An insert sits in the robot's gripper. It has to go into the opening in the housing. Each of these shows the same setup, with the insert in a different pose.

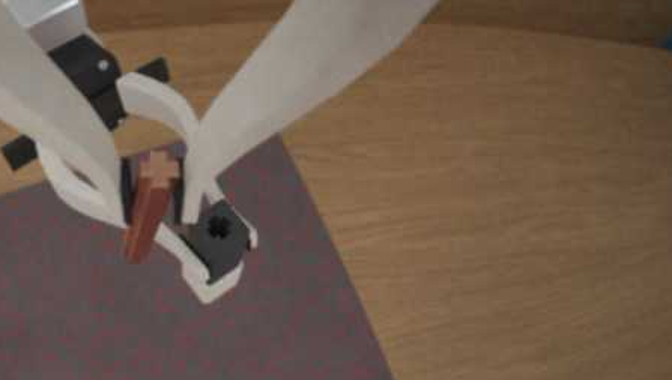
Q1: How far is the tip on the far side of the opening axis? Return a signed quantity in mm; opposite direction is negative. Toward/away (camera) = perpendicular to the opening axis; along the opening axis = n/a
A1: -11.1

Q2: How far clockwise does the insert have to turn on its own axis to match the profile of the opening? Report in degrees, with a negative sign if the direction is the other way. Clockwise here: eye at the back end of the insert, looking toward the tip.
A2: -32

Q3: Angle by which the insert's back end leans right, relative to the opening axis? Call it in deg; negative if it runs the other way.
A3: 8

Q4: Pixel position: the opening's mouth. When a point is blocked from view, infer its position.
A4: [219, 226]

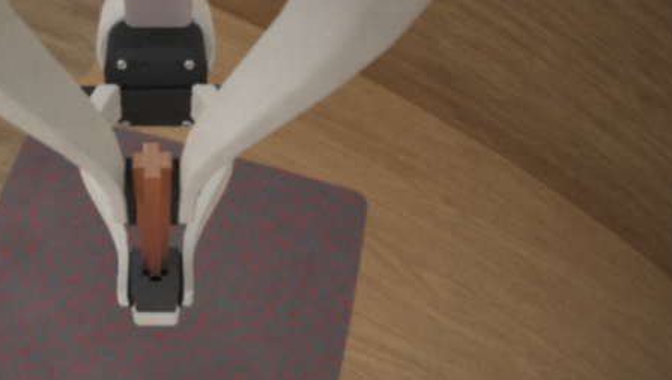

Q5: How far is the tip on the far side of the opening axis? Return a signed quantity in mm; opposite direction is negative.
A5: 0.0

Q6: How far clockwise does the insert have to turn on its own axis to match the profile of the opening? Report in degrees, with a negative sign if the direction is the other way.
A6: 0

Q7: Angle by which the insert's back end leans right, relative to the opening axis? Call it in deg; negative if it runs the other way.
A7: 0

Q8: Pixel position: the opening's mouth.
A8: [155, 269]

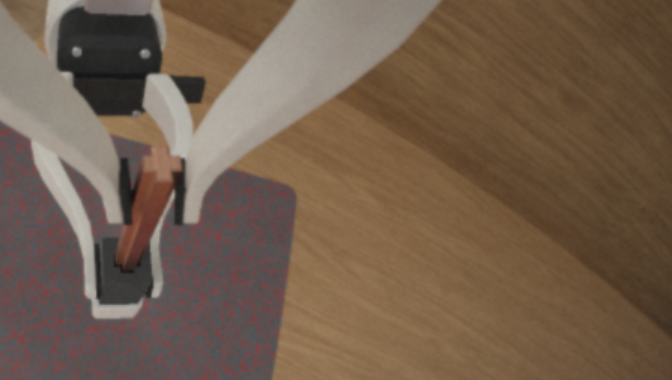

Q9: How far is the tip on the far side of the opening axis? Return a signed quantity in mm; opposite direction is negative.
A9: 0.0

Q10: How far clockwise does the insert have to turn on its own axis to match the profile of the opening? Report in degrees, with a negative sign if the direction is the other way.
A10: 2

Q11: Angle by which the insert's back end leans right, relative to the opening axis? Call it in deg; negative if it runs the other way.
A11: 0

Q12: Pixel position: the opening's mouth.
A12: [127, 259]

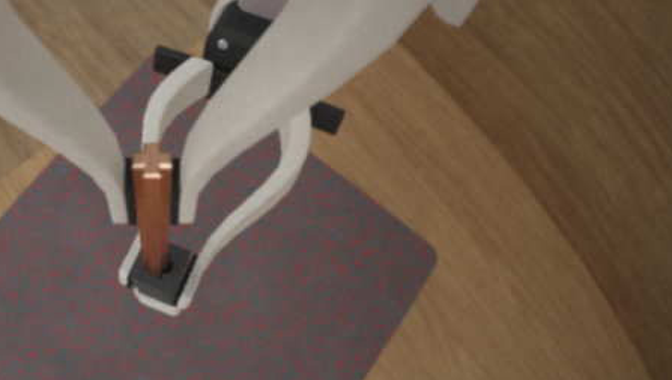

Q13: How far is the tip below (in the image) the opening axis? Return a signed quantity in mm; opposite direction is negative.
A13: 0.7

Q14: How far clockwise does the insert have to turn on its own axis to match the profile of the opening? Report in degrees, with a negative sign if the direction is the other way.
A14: 23

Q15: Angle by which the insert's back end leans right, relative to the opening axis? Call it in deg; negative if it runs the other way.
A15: 3

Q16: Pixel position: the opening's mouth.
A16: [159, 263]

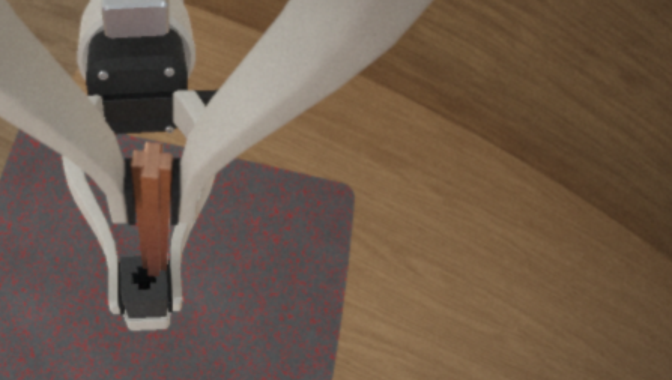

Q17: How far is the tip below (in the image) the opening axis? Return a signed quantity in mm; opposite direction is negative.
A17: -1.4

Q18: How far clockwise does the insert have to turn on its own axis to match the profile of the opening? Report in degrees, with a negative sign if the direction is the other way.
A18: -10

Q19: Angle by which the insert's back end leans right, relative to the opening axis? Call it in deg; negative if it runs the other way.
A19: 0

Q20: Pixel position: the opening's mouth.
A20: [143, 277]

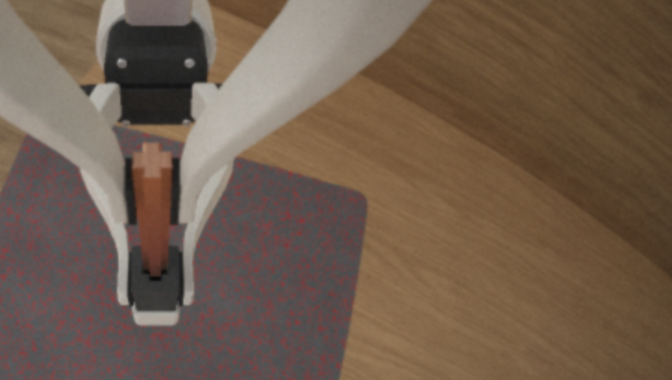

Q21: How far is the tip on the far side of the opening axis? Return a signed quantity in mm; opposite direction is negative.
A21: -0.1

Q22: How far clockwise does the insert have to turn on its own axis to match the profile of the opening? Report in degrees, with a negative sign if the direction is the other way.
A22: 0

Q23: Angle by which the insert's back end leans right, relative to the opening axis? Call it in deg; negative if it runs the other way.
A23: 0

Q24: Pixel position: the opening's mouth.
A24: [155, 268]

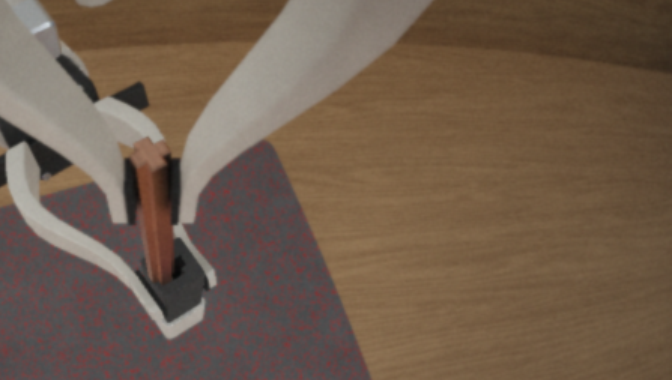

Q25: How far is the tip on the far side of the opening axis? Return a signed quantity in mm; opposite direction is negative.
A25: -3.0

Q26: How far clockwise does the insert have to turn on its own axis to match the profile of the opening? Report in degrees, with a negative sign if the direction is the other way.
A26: -3

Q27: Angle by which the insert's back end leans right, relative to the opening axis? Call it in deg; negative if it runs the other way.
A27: 1

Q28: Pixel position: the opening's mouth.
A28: [172, 266]

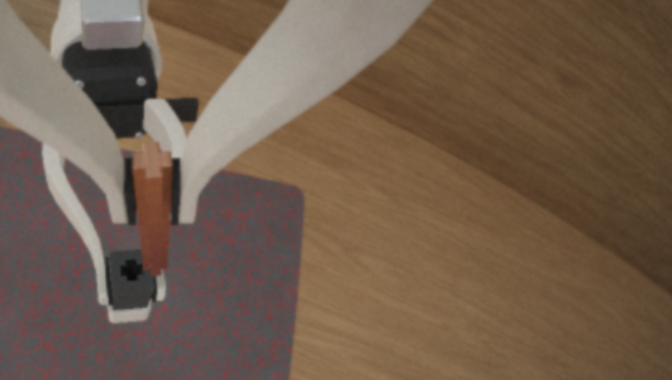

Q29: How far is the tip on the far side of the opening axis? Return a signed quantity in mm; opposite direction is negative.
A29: -5.1

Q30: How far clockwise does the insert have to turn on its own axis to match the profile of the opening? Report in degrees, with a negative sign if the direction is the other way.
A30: -2

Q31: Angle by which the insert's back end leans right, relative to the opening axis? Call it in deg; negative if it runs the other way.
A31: -5

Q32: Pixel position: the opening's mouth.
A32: [132, 269]
